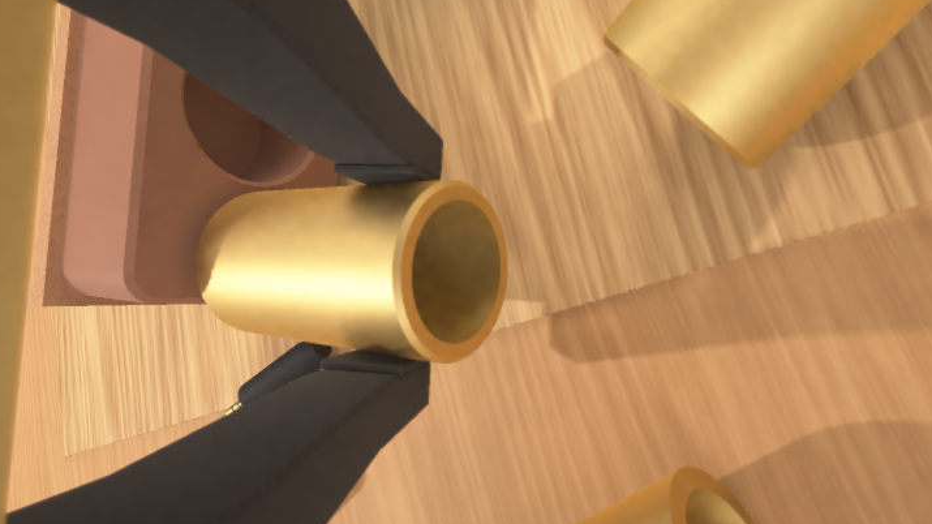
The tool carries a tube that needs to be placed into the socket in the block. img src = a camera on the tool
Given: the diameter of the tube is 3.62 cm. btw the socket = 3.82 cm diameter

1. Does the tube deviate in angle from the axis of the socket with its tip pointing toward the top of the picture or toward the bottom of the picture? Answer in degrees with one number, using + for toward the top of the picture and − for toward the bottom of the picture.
0

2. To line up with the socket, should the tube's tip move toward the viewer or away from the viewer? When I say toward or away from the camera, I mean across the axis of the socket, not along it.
Away

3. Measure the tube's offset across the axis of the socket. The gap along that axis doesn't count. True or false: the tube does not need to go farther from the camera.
False

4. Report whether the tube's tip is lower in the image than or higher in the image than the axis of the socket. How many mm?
39 mm lower

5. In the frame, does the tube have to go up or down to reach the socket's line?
It has to go up in the frame.
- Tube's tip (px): [264, 262]
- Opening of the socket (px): [259, 108]
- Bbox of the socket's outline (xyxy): [186, 33, 318, 182]
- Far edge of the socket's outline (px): [318, 111]
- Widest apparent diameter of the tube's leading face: 141 px
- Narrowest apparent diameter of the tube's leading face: 125 px
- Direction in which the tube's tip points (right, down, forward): [-0.83, 0.00, 0.56]
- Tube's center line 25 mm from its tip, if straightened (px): [329, 265]
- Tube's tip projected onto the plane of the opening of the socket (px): [256, 261]
